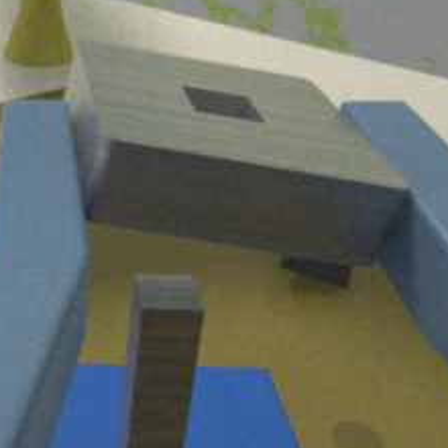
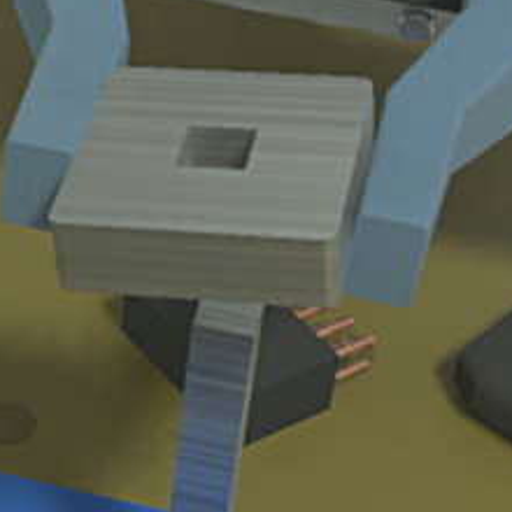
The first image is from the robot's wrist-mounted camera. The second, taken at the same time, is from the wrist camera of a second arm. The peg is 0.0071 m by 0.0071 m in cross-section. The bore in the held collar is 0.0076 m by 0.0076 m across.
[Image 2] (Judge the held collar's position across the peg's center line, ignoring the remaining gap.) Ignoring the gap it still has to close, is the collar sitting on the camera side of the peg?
Yes
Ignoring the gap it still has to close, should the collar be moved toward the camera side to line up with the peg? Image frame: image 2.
No
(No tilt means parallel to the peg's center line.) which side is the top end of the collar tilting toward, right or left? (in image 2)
left
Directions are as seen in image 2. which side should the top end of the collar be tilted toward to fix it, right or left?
right
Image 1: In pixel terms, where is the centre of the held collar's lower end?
x=198, y=177
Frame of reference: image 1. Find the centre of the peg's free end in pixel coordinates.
x=168, y=291
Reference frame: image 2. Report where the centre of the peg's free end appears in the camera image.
x=229, y=311
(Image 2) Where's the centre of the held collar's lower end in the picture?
x=221, y=216
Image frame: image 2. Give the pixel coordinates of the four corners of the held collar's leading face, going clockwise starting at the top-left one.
x=119, y=132, x=375, y=146, x=338, y=311, x=55, y=291
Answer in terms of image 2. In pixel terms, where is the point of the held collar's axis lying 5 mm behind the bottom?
x=218, y=178
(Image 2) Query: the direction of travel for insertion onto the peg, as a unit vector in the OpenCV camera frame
[-0.08, 0.76, 0.64]
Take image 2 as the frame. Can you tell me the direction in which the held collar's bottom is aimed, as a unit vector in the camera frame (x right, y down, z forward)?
[0.08, 0.78, 0.62]
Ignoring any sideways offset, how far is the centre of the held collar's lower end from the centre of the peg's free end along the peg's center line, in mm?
14 mm
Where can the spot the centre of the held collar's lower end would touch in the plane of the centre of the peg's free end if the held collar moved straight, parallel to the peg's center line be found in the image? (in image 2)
x=208, y=315
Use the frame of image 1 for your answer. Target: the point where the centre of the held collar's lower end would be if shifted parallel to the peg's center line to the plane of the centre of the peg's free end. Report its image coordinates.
x=184, y=284
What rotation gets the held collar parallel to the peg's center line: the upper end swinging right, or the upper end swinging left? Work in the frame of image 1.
Left
